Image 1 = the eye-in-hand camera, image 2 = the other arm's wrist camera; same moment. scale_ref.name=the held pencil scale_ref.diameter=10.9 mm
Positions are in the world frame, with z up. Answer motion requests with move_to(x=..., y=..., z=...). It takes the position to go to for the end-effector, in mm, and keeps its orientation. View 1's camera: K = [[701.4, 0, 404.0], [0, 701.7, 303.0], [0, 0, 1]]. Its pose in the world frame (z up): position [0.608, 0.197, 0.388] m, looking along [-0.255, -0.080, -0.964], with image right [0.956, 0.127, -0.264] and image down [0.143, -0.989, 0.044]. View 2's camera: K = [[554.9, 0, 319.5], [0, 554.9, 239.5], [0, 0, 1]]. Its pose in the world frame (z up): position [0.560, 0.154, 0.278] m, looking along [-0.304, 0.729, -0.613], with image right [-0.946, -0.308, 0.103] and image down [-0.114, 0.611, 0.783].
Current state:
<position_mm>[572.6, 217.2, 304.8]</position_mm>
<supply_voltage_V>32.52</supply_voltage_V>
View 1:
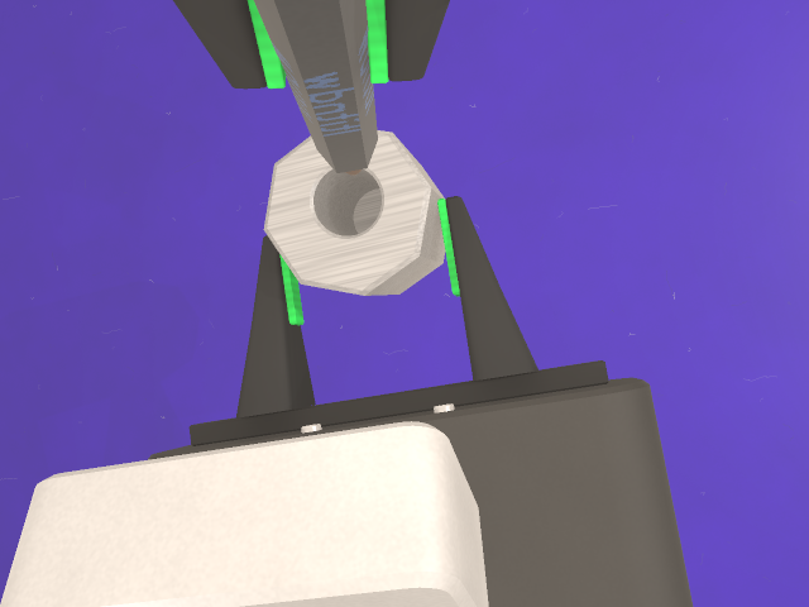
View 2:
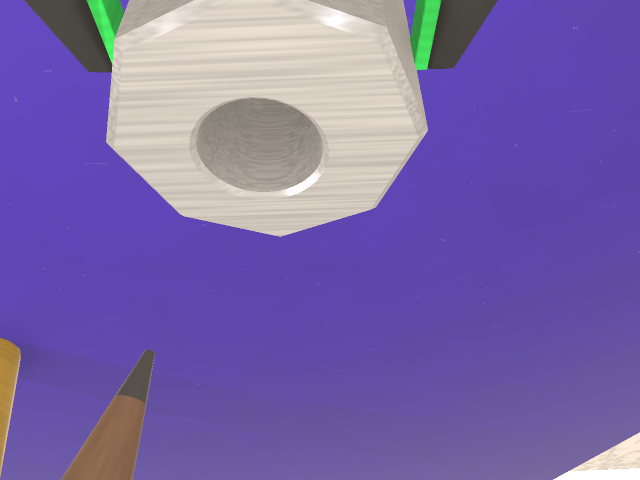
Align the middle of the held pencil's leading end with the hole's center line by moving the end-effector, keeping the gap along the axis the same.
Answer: move_to(x=563.1, y=214.4, z=305.7)
